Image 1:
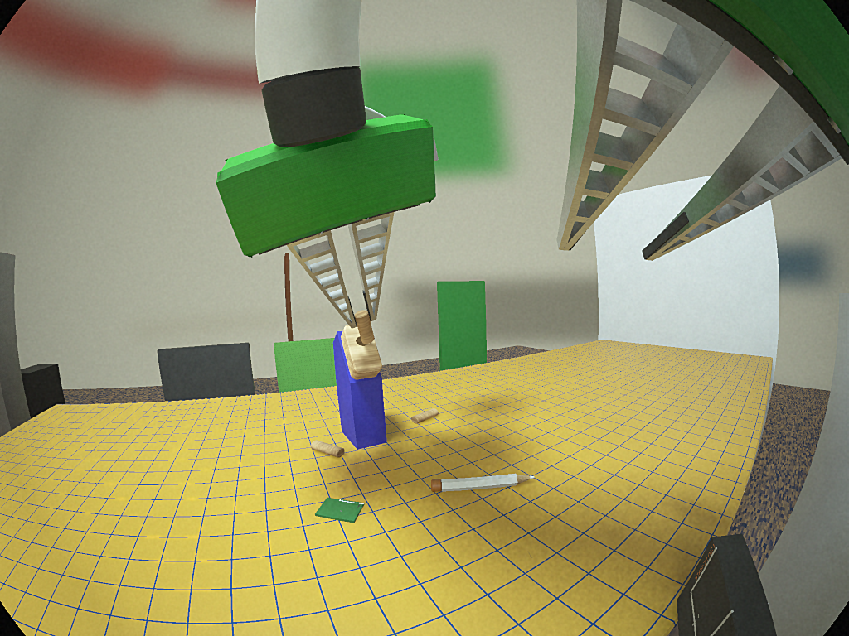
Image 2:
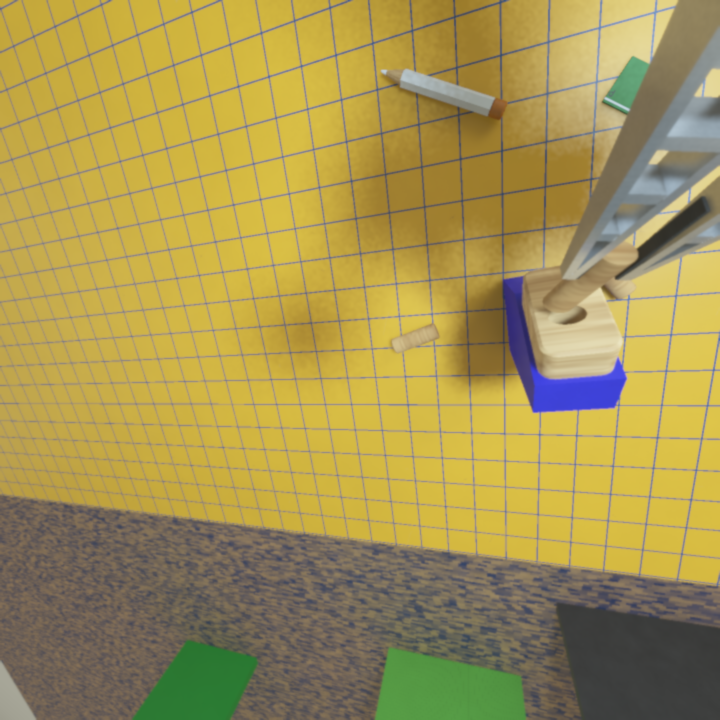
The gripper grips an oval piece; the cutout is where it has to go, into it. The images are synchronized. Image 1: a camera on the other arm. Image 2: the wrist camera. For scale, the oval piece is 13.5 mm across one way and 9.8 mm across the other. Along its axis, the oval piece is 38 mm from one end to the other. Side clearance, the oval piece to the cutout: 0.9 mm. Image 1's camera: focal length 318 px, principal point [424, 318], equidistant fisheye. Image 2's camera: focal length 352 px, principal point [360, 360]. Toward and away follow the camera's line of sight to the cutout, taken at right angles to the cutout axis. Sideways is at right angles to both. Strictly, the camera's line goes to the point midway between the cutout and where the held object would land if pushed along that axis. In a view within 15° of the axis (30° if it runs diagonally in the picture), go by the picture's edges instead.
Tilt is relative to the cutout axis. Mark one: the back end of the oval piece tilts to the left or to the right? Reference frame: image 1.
left

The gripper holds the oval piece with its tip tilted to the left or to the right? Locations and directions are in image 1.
The tip is tilted to the right.

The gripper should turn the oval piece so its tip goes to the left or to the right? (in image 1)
So the tip goes to the left.

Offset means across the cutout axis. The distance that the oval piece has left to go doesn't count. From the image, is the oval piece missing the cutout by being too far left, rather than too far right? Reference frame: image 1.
No
